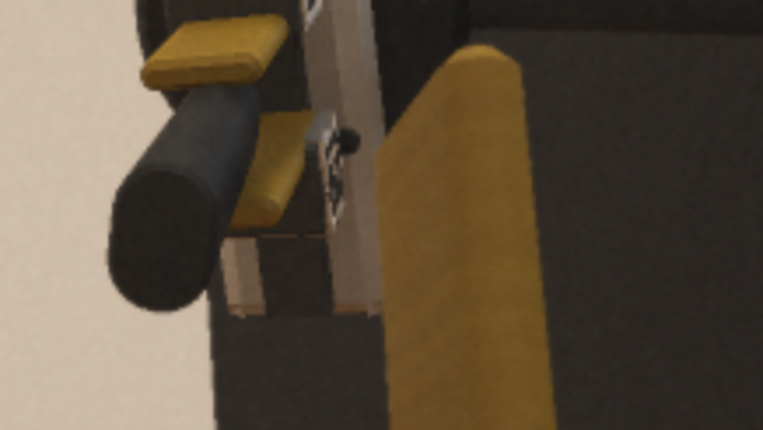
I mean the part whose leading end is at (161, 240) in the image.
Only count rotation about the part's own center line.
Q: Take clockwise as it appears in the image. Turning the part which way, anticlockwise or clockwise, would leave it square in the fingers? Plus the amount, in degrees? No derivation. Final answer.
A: 14° anticlockwise
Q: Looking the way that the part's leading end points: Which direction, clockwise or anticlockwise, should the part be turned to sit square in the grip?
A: Clockwise
